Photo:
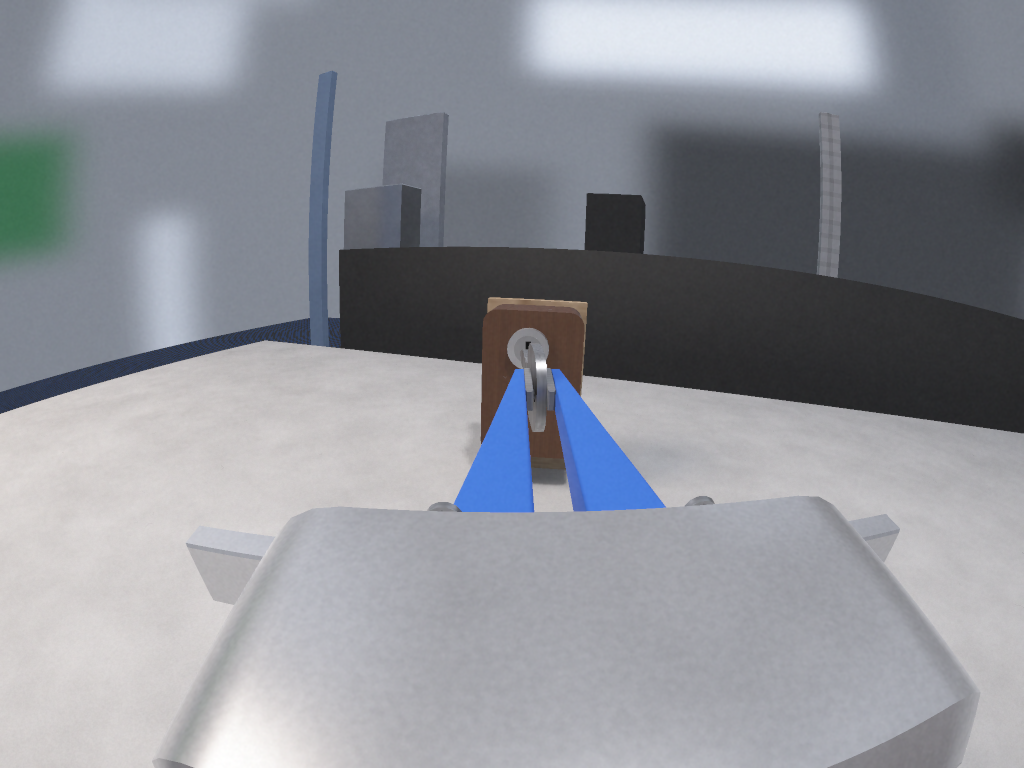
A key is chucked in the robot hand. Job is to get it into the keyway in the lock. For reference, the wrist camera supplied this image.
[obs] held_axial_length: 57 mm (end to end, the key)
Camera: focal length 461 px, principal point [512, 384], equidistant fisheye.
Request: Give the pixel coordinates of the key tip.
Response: [523, 352]

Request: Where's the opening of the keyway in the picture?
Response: [527, 349]

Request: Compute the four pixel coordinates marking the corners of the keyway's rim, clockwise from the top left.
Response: [525, 341], [530, 341], [530, 358], [525, 357]

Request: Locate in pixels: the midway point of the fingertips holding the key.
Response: [537, 377]

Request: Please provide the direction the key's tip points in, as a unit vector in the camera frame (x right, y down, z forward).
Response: [-0.07, -0.32, 0.94]

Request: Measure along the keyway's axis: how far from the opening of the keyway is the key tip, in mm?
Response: Can't tell exactly from nearly end-on: roughly 19 to 43 mm. A side view would settle it.

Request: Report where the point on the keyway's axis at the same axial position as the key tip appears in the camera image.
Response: [521, 366]

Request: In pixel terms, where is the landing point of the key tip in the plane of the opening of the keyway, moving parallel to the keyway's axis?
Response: [529, 338]

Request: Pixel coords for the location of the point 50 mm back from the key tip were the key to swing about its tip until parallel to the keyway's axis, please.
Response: [510, 383]

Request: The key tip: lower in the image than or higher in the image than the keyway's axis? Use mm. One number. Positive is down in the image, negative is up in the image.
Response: -5.9

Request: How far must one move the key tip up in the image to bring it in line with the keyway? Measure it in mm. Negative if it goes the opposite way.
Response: -5.9

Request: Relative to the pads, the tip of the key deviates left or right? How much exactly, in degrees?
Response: Left, 4°

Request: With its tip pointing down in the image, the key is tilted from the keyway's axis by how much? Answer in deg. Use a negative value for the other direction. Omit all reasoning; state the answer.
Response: -4

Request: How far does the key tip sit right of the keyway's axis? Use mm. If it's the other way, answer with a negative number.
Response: 0.7

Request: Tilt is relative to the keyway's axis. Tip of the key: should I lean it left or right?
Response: Right.

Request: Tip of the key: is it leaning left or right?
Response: Left.
